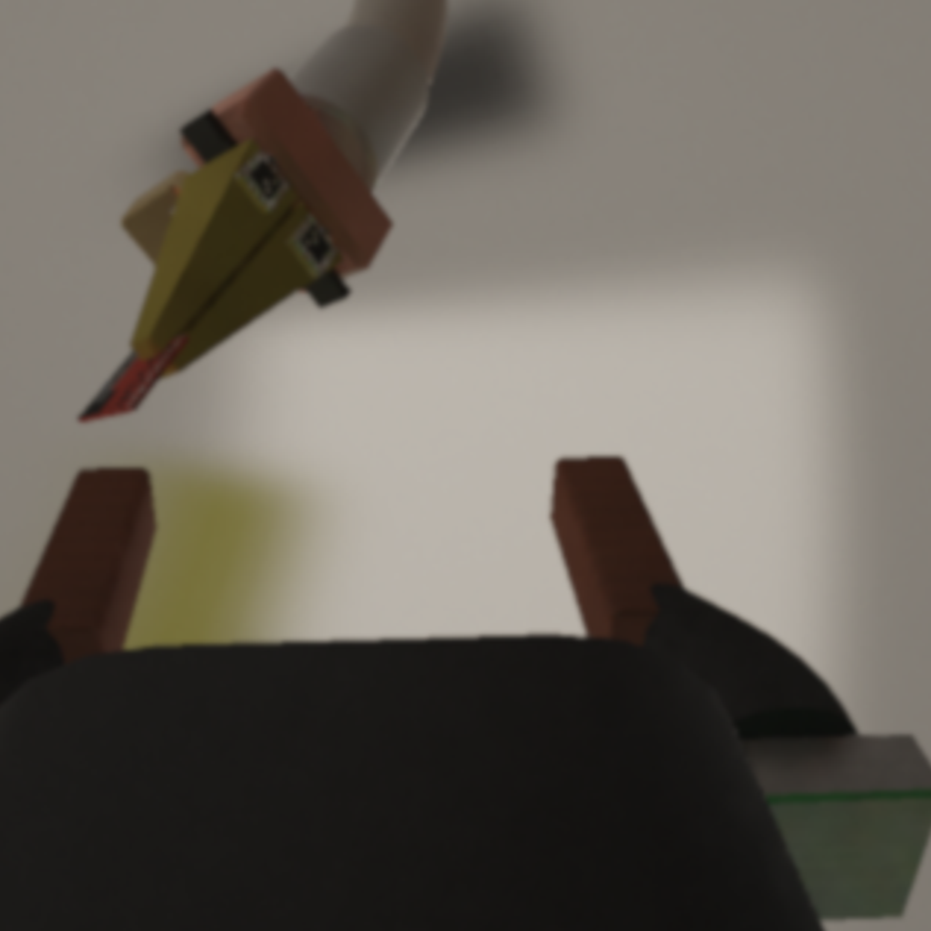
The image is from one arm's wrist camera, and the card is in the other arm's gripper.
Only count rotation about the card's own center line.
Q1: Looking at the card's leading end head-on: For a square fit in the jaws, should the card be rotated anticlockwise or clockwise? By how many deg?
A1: anticlockwise, 6°
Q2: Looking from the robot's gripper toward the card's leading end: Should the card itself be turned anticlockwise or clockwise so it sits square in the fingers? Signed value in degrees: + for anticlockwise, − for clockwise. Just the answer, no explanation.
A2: -6
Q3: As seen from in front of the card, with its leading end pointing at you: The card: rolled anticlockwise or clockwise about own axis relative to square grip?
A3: clockwise
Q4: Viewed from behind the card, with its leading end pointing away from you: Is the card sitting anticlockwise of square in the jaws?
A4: yes
